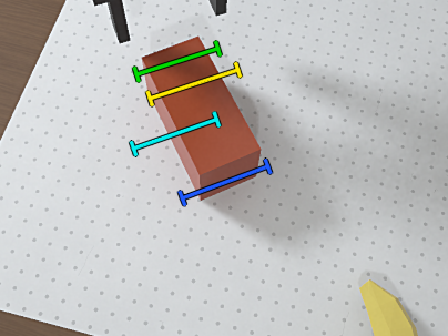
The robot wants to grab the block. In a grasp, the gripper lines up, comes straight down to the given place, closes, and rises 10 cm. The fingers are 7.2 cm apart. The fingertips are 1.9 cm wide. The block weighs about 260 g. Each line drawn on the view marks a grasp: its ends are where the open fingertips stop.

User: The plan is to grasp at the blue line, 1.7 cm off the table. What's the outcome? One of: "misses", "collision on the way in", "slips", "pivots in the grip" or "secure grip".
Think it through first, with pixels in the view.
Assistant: Open fingertips: (182, 198) and (267, 166)
Way in: clear.
The fingers overlap it by 3.5 cm from their tips.
Width at the pads: 4.9 cm
Once gripped, the pads press on it head-on.
Weight: about 260 g
Center of mass: (199, 117), 5.4 cm horizontally from the middle of where it's gripped
The pads can hold that.
Answer: secure grip
